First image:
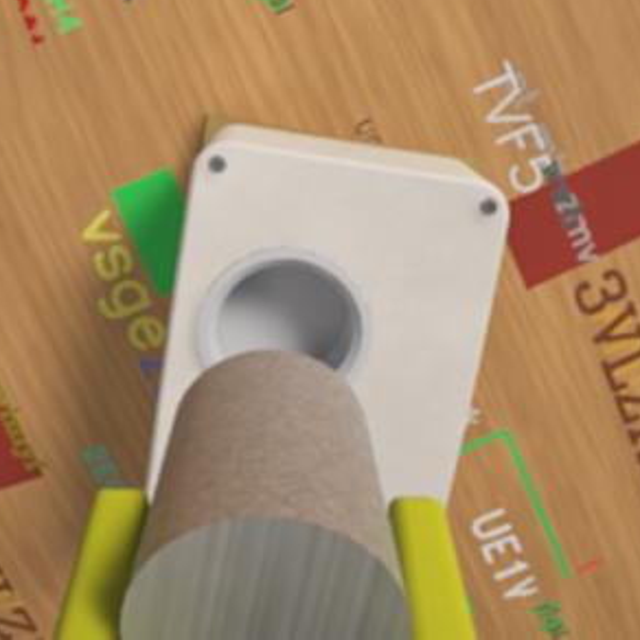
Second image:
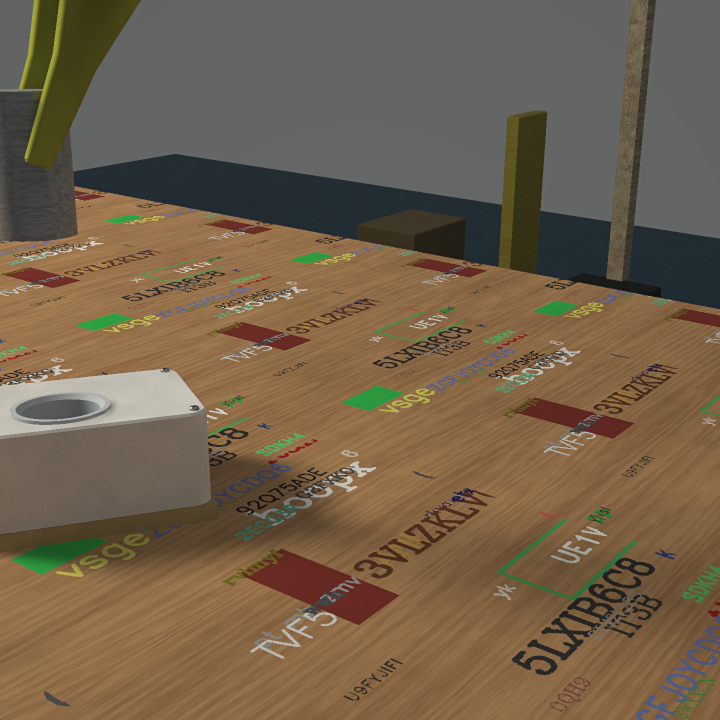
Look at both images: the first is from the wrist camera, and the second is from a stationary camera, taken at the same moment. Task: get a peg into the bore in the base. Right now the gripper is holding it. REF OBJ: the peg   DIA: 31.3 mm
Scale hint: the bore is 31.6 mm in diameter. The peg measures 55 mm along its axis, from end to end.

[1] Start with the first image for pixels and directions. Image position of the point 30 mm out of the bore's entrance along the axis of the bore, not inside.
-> (285, 378)
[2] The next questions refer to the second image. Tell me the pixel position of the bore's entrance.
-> (60, 406)
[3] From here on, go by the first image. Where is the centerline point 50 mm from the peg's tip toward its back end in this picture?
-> (266, 613)
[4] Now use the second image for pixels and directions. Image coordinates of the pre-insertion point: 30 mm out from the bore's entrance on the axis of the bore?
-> (54, 334)
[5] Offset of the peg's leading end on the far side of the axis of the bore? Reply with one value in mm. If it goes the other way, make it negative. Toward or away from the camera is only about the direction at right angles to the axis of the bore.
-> -4
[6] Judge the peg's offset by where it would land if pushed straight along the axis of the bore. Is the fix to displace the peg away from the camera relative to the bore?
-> Yes
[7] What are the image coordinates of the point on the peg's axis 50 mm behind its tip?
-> (25, 103)
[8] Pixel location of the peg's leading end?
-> (36, 235)
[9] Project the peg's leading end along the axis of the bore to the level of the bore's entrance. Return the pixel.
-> (51, 409)
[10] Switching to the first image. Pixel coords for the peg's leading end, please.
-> (270, 440)
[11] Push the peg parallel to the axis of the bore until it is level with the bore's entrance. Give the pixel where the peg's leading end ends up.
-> (273, 315)
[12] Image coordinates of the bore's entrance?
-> (284, 333)
